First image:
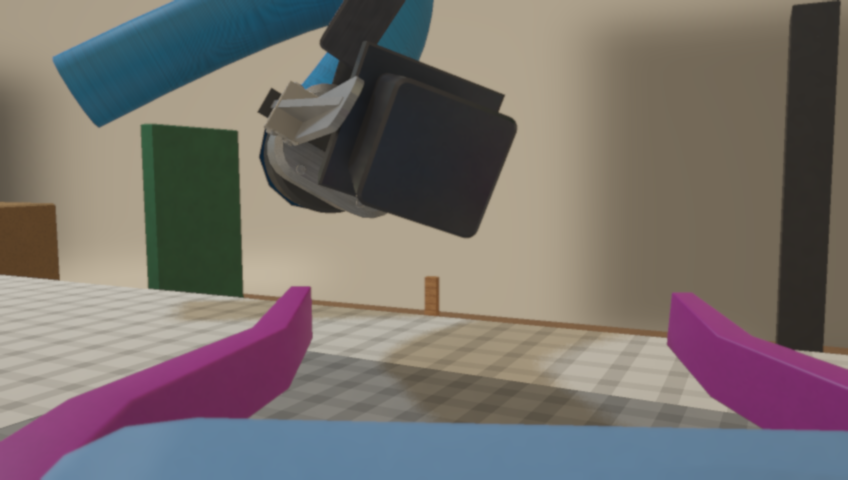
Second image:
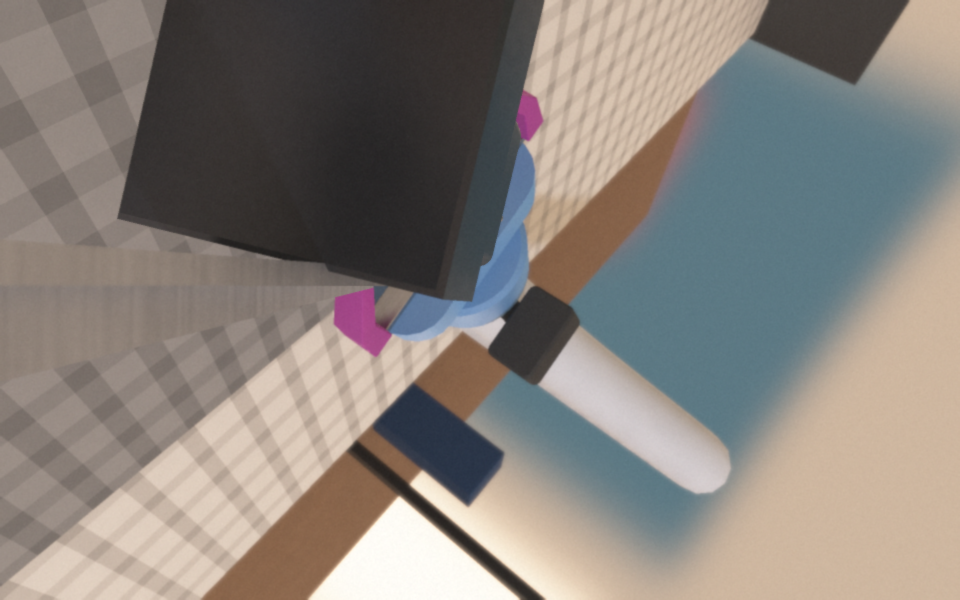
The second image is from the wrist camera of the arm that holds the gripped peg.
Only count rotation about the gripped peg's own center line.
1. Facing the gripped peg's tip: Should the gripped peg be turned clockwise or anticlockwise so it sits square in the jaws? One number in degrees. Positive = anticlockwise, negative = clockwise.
-12

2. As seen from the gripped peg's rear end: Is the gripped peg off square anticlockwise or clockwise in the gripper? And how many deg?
12° clockwise

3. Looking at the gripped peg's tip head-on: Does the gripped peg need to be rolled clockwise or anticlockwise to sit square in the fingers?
Clockwise

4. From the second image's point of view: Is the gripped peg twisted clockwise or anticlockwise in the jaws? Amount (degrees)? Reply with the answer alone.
12° clockwise
